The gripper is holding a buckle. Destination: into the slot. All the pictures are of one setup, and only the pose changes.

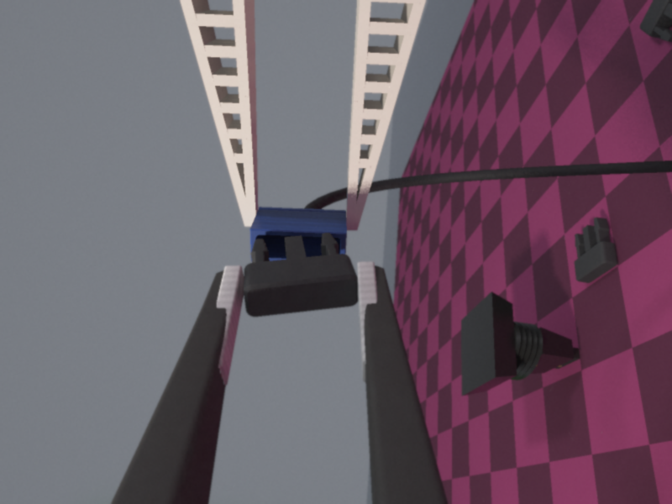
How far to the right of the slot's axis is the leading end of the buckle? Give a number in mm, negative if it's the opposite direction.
-2

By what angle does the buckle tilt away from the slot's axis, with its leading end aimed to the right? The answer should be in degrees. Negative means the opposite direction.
-9

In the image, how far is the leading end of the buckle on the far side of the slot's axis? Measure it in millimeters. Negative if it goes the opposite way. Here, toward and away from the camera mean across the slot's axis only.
-1

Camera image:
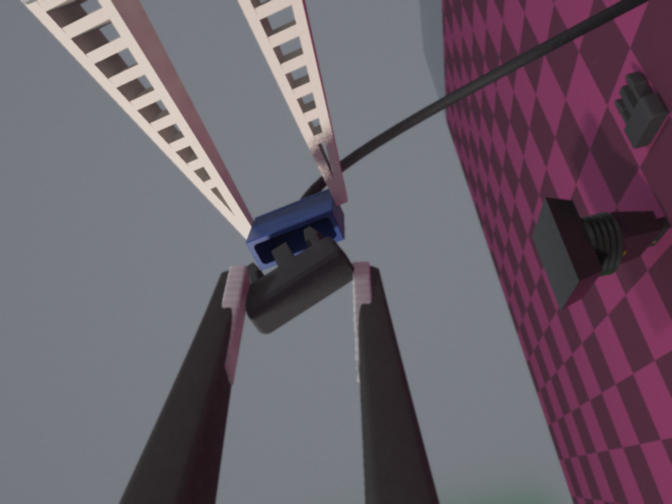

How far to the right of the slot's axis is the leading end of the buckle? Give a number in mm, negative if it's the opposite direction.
-3

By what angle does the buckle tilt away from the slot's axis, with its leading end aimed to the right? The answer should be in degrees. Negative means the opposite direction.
-13

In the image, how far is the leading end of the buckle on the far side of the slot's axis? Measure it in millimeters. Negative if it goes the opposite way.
+2

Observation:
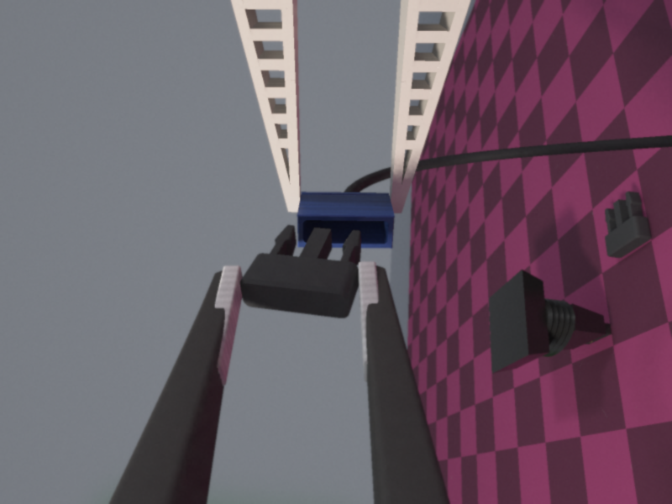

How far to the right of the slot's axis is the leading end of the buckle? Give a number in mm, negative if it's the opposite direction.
-7

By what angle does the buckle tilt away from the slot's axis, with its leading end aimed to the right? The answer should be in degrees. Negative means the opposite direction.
+14

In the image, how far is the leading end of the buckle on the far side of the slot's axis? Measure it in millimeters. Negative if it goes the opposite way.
0

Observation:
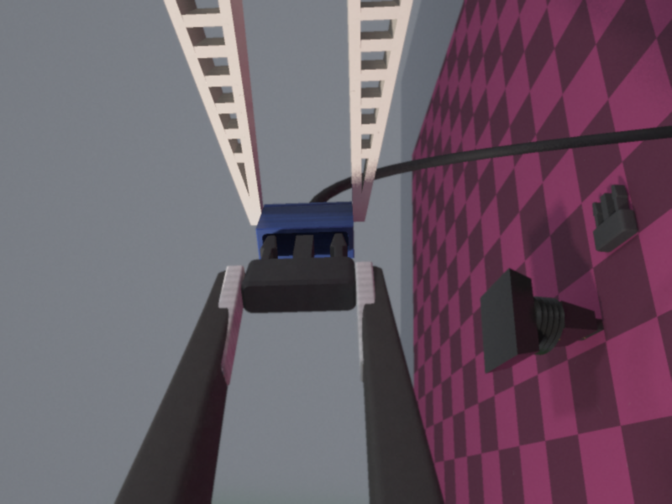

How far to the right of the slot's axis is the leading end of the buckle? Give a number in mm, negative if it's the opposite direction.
0

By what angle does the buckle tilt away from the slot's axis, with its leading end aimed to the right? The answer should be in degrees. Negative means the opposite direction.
0

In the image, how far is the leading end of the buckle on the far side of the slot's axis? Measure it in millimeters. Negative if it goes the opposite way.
0

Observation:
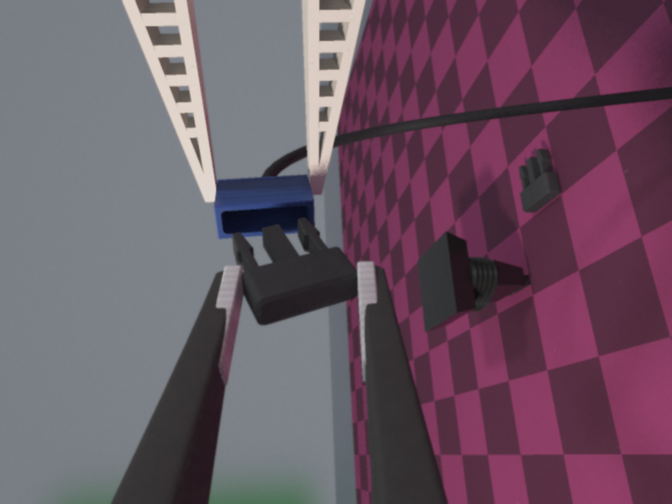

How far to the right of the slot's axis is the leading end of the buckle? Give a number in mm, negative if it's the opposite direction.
+1

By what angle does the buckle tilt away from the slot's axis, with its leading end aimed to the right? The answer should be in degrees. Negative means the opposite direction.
-18

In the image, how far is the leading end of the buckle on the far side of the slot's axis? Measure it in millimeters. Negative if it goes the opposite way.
+3

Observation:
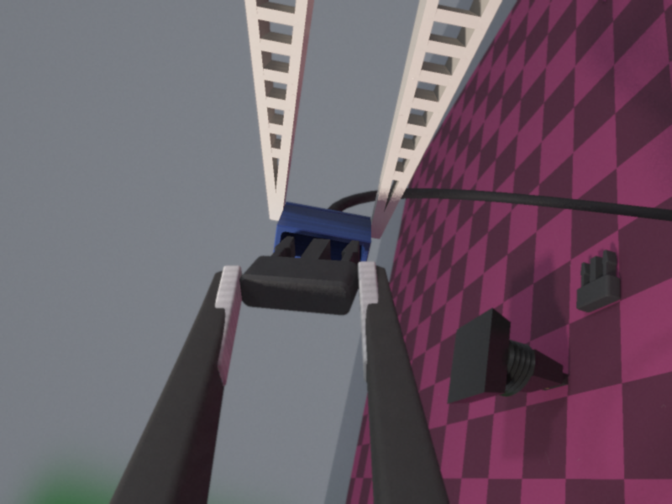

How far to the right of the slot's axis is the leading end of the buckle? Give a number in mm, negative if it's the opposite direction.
0

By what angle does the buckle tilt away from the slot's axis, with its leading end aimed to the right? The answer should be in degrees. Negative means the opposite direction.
+10

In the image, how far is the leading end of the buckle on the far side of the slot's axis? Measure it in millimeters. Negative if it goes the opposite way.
-2

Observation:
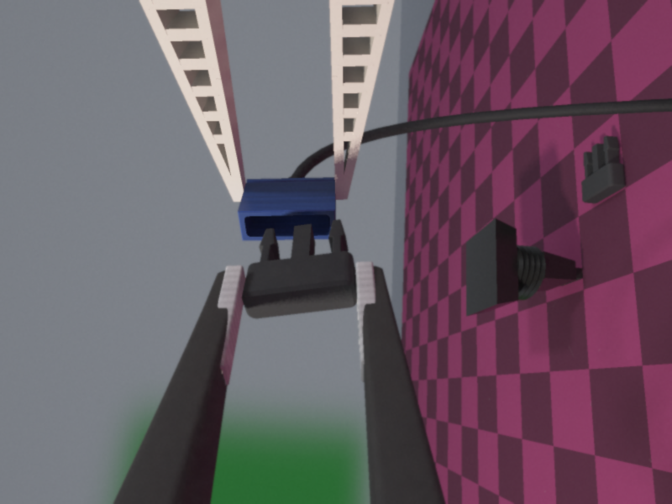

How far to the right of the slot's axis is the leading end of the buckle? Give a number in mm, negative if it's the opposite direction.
+6

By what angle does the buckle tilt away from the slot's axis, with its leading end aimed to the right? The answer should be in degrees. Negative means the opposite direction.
0

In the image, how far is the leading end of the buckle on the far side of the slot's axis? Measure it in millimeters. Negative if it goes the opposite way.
-1
